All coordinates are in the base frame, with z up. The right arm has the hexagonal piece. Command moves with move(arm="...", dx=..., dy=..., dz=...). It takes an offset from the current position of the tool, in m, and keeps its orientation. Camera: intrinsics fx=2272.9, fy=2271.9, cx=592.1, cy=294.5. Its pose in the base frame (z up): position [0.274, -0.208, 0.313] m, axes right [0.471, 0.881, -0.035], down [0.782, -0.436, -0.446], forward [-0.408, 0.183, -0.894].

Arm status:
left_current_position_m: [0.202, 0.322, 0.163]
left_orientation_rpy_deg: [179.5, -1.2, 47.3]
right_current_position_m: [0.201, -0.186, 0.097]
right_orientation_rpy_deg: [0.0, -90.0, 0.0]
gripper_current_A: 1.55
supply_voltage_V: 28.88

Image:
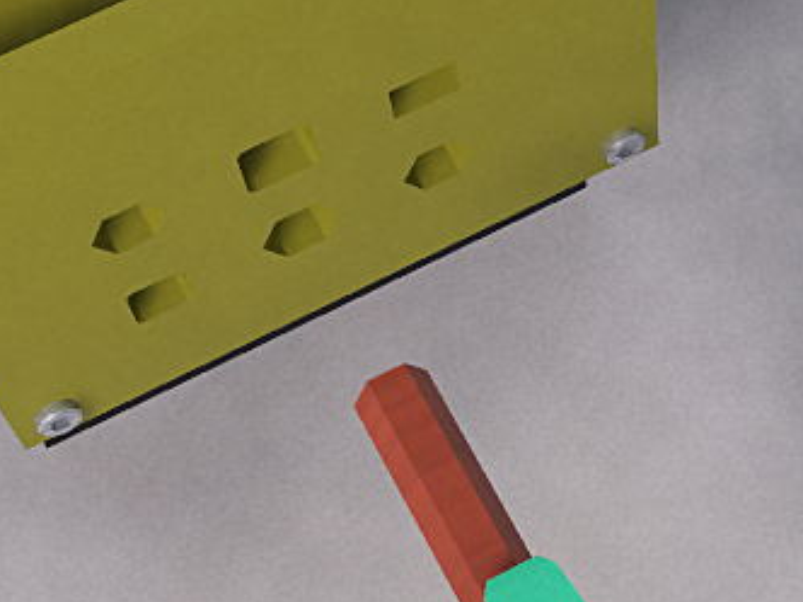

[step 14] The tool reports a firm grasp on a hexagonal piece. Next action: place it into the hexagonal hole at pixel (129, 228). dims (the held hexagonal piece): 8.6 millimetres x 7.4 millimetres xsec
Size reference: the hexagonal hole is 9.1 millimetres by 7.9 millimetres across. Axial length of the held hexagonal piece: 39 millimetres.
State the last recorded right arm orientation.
[0.0, -90.0, 0.0]
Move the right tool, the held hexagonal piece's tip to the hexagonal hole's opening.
move(arm="right", dx=-0.034, dy=-0.017, dz=-0.004)
